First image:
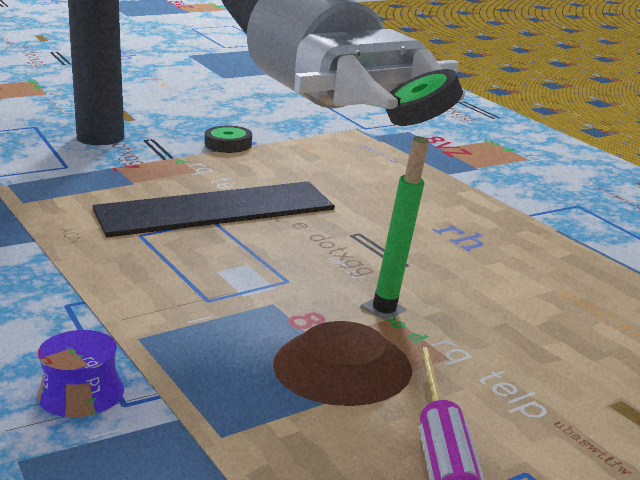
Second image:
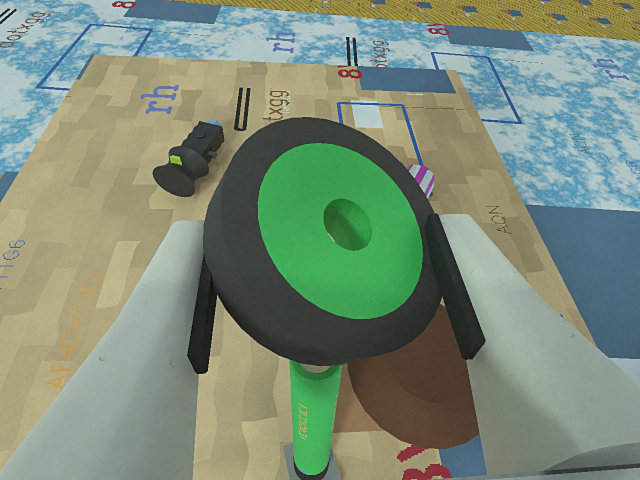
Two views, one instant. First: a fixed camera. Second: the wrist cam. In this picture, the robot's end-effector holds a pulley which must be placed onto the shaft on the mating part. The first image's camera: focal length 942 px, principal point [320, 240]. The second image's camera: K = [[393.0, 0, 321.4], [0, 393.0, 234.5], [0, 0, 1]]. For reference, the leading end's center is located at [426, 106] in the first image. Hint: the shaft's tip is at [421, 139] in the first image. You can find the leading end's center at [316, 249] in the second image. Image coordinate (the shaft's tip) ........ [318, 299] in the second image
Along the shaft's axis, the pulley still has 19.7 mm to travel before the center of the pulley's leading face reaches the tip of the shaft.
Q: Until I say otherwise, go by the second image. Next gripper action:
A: Tilt the pulley's rear end 27° left and 20° away from the camera, pivoting on its leading end. Shift the pulley 0.9 mm right and 2.5 mm away from the camera. Then push it straight on.
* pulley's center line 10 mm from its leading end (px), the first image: [420, 91]
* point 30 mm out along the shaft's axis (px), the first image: [431, 91]
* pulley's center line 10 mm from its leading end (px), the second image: [342, 229]
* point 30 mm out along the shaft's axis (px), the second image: [323, 200]
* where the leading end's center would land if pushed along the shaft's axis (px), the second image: [314, 308]
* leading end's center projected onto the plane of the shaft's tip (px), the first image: [420, 137]
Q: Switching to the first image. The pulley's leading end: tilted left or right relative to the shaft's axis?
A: right
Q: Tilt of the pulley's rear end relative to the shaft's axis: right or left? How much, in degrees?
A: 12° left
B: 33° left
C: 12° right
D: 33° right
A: B
